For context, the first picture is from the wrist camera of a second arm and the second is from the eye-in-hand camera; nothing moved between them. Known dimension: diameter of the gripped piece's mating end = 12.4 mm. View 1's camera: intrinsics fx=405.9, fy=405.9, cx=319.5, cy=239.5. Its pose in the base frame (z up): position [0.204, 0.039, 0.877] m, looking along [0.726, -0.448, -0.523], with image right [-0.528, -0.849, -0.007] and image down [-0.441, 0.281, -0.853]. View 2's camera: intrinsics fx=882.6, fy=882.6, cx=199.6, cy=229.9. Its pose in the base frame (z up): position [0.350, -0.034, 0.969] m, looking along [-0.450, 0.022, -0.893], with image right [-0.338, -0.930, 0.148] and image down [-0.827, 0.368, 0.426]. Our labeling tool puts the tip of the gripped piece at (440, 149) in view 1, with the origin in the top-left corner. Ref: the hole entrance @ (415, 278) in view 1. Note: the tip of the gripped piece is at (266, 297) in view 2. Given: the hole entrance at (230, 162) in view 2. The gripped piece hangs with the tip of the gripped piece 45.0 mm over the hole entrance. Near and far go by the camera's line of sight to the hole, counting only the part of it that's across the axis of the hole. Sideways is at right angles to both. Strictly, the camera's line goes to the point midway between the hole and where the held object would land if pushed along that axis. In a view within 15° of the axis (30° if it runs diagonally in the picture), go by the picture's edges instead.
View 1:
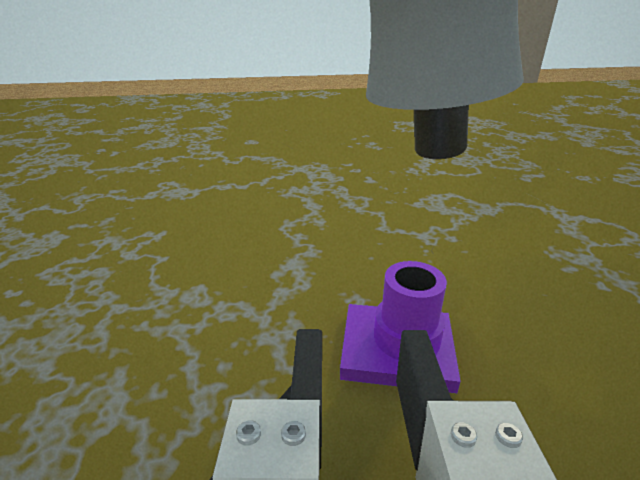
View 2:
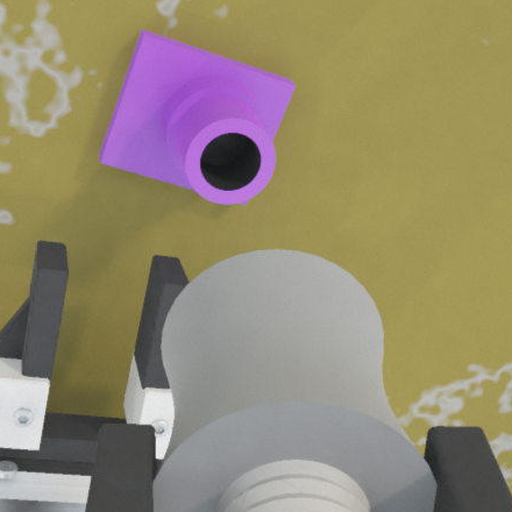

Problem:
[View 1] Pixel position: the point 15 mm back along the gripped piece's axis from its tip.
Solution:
(440, 86)
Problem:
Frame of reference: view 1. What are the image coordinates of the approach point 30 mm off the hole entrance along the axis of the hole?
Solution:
(427, 192)
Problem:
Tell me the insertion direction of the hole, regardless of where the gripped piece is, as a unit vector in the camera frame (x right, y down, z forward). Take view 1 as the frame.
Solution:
[0.01, 0.85, 0.52]
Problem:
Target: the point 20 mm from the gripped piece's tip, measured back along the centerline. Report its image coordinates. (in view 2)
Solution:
(274, 365)
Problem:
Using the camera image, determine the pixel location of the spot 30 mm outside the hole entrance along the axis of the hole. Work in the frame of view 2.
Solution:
(260, 221)
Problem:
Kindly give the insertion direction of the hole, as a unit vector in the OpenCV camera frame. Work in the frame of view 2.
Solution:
[-0.15, -0.43, 0.89]
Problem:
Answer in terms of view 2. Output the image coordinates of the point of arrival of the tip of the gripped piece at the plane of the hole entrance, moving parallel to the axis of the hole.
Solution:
(221, 193)
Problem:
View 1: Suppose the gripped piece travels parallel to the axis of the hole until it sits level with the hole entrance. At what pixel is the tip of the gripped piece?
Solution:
(418, 292)
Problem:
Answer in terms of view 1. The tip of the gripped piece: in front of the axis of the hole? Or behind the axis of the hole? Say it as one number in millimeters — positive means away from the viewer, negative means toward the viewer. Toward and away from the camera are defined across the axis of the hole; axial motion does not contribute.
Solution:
-7.1
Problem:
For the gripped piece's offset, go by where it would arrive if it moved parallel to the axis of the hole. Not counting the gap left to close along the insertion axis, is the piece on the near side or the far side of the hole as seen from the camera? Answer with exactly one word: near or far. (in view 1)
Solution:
near
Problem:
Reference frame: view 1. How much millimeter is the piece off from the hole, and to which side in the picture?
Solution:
1.6 mm to the right
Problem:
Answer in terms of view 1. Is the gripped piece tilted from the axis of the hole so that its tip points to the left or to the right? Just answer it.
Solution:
right
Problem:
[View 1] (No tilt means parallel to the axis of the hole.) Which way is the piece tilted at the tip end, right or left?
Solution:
Right
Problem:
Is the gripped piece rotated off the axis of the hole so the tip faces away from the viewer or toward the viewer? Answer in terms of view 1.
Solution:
away
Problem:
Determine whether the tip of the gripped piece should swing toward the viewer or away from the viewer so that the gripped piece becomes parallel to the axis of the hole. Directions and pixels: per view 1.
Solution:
toward
